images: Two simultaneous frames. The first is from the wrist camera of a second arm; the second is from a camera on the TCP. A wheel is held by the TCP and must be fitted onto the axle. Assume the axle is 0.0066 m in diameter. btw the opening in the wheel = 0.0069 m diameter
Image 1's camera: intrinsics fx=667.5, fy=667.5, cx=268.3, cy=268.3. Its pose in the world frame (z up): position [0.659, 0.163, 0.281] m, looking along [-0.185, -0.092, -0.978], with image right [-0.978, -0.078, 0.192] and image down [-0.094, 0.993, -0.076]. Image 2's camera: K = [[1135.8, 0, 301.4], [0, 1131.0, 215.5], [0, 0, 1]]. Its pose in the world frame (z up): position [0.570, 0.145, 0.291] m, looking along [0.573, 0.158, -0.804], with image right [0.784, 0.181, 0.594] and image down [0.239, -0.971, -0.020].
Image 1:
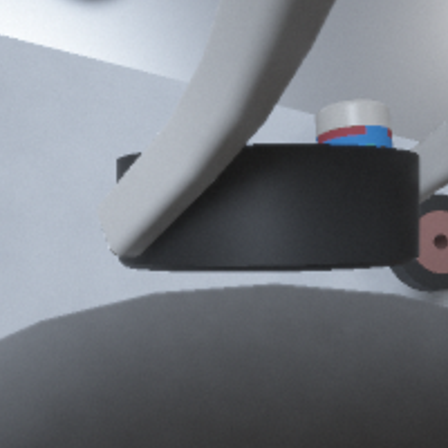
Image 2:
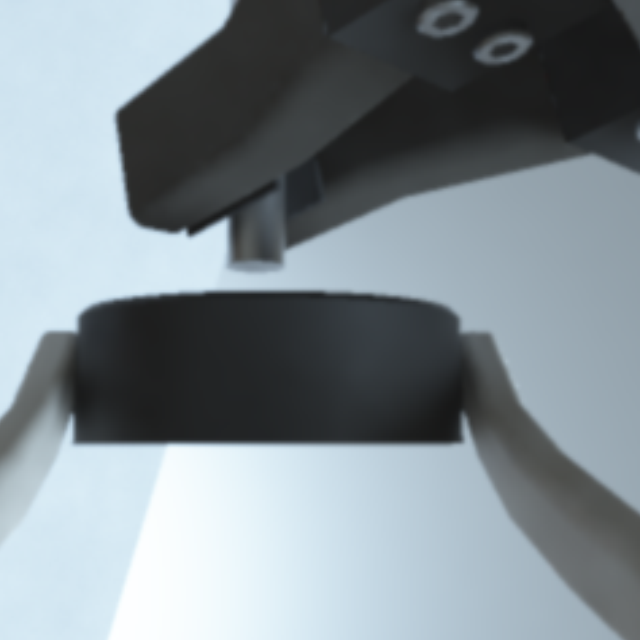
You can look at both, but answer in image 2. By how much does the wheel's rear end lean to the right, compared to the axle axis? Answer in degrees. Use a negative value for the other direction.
0

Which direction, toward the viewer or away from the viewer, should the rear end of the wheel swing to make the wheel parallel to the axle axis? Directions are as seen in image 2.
Toward
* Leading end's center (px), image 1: [269, 262]
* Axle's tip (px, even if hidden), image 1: [276, 297]
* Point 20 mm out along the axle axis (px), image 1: [278, 158]
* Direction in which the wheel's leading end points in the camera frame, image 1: [0.02, 1.00, 0.07]
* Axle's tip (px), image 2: [255, 267]
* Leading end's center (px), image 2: [269, 313]
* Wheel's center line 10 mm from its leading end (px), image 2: [269, 404]
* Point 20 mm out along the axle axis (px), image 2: [253, 448]
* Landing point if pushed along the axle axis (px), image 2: [269, 267]
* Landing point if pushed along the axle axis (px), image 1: [268, 298]

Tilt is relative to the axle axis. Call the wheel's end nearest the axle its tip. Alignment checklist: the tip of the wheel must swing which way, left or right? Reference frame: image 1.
left

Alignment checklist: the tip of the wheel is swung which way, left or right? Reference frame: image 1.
right

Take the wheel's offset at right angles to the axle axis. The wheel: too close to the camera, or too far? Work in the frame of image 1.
Too close

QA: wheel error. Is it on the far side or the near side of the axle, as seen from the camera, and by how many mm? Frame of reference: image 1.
Near side, 1.2 mm
